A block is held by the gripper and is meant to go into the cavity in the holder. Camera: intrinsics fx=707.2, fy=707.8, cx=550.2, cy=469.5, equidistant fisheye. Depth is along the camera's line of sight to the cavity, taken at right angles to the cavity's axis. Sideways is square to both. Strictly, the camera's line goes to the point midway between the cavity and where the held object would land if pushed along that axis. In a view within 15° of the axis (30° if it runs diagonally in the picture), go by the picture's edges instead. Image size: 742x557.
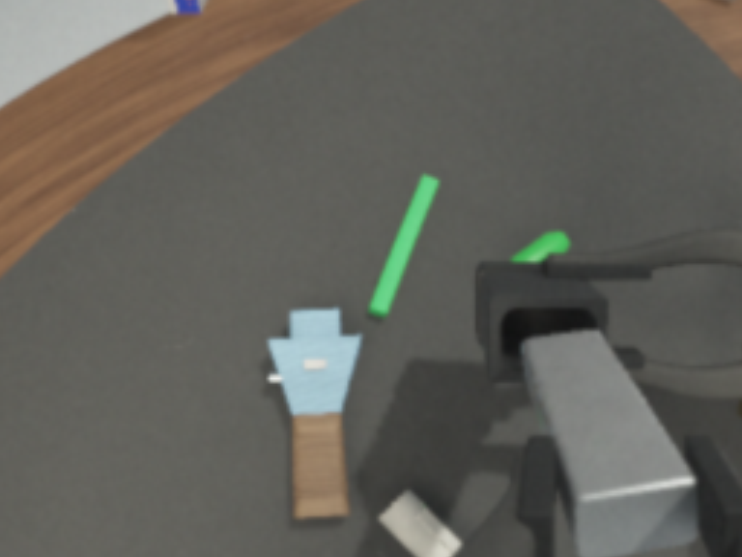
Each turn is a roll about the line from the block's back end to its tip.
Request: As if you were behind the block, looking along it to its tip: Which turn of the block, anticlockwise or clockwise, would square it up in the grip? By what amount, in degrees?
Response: clockwise, 5.2 degrees

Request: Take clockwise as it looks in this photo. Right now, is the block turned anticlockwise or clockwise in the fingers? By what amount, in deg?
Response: anticlockwise, 5.2 degrees
